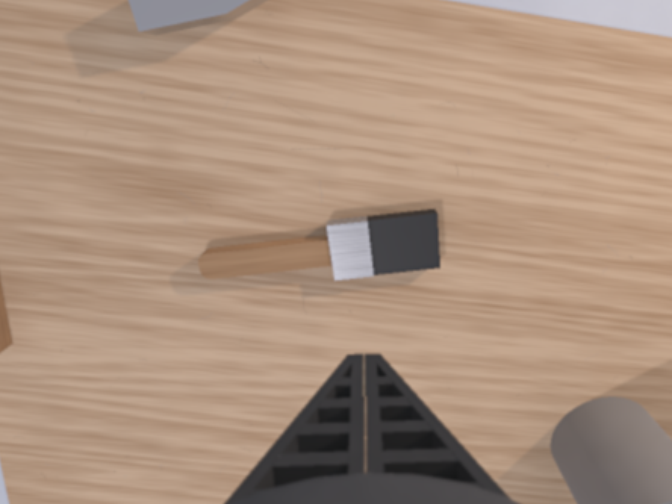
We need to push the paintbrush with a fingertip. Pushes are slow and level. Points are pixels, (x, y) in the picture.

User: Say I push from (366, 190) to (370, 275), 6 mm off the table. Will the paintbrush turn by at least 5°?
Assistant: Yes
